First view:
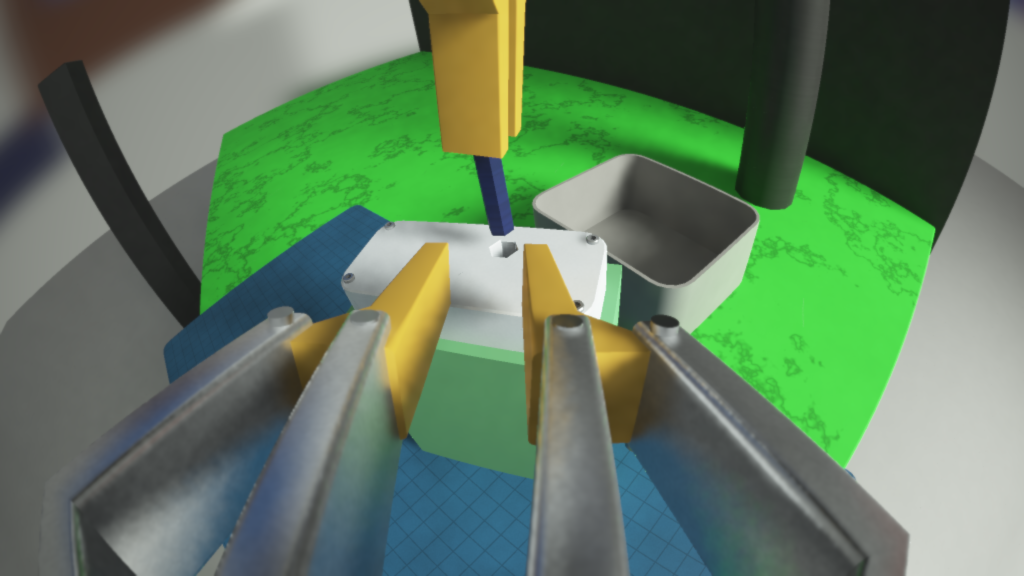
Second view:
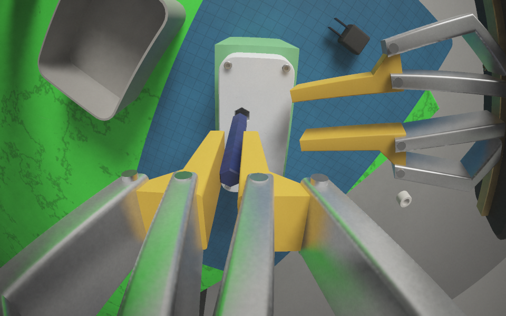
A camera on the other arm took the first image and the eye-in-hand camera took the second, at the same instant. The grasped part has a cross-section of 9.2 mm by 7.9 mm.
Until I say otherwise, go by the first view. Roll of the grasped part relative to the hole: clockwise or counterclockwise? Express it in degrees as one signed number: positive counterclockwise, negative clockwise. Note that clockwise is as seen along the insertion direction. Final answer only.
+1
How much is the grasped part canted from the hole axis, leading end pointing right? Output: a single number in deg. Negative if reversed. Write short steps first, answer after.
Leading end at [501, 230]
20 mm back along its center line: [491, 179]
If it were straight, that would be at [492, 180]
The difference has a component of 0.9 px left
At about 3.14 px/mm, that's 0.9 / 3.14 = 0.3 mm
Its rear end leans asin(0.3 / 20) = 1° that way, so its leading end points right
Answer: +1
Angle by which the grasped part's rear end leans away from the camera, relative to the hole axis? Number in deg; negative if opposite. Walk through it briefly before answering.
Leading end at [501, 230]
20 mm back along its center line: [491, 179]
If it were straight, that would be at [492, 180]
The difference has a component of 1.1 px away from the camera
At about 1.46 px/mm, that's 1.1 / 1.46 = 0.8 mm
Its rear end leans asin(0.8 / 20) = 2° that way, so its leading end points toward the camera
Answer: +2
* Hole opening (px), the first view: [503, 248]
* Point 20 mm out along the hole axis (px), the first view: [494, 201]
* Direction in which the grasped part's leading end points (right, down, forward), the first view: [0.15, 0.74, 0.66]
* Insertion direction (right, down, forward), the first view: [0.13, 0.71, 0.69]
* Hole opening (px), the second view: [241, 115]
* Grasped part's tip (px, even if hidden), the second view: [240, 119]
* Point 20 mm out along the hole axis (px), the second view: [240, 129]
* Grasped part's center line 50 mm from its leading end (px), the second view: [231, 170]
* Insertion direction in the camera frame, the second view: [0.01, -0.51, 0.86]
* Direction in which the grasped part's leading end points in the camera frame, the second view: [0.04, -0.54, 0.84]
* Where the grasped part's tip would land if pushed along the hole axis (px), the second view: [240, 115]
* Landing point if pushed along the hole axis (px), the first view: [505, 247]
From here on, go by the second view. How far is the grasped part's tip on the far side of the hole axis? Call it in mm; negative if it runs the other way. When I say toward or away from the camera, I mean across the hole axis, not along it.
-0.3
